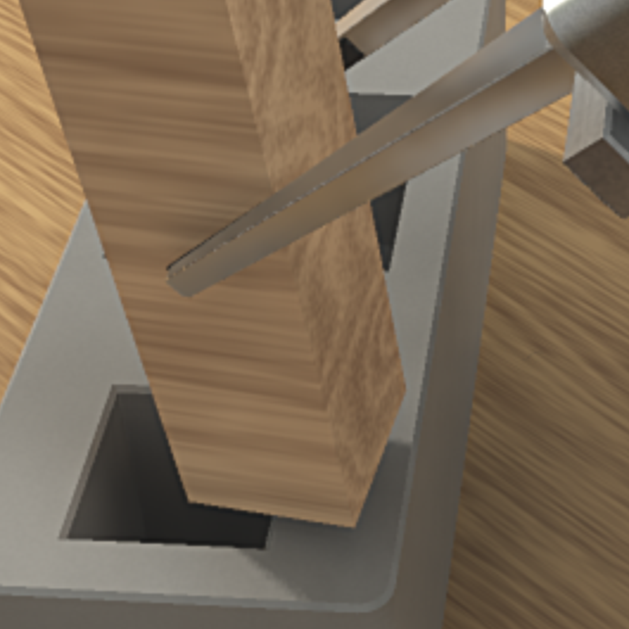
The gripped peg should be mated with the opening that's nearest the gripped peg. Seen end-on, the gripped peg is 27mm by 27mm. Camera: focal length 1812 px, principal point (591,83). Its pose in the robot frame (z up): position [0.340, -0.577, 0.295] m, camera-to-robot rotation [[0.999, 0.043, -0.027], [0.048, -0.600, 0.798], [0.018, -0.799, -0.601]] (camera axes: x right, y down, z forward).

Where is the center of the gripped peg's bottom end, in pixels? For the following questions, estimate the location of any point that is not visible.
(301,448)

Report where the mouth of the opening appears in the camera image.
(187,463)

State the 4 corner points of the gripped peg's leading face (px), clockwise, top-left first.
(256,378), (398,399), (350,524), (200,500)

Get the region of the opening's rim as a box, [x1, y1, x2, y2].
[65, 388, 299, 545]

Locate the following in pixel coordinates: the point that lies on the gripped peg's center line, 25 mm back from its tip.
(274,345)

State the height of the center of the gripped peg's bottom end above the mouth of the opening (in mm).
4.4

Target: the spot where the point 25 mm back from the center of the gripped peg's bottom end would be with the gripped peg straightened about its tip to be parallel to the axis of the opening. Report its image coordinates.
(288,336)

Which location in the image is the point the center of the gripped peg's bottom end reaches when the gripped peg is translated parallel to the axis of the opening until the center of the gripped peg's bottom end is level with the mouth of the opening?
(303,467)

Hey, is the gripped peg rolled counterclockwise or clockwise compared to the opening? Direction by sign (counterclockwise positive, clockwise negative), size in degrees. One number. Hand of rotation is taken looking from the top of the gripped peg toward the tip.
-10.0

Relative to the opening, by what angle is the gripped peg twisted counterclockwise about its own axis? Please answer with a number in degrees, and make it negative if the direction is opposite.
-10.0

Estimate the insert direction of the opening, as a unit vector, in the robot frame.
[0.00, 0.00, -1.00]

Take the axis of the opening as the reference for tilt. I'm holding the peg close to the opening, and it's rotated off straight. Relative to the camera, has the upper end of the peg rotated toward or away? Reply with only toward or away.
toward

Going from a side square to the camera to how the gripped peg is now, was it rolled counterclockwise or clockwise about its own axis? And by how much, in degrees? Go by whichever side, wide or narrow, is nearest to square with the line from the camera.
31.1° clockwise

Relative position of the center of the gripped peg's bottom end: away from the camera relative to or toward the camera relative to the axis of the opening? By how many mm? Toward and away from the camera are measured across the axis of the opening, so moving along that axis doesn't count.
5.3 mm toward

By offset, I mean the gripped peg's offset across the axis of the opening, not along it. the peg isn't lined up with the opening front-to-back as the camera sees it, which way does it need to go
back, away from the camera

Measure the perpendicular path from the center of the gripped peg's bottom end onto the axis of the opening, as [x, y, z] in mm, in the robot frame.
[-18.8, -0.4, 0.0]

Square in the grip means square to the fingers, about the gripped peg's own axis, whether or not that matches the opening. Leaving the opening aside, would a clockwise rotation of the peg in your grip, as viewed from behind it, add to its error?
Yes

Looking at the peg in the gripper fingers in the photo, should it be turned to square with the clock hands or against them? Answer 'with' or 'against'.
against

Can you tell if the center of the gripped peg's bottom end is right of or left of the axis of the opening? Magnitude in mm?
18.0 mm right

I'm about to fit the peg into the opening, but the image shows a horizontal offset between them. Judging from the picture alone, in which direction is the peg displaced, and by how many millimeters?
Right, 18.0 mm.

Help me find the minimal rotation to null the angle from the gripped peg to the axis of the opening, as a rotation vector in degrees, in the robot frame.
[-4, 4, 0]

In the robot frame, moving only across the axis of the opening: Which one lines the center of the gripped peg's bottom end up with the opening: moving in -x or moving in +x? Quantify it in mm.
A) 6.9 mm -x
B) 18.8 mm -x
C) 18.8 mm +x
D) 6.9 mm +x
B

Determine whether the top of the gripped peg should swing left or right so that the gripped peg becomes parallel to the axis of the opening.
Right

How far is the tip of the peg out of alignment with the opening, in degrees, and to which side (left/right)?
5.3 degrees, right
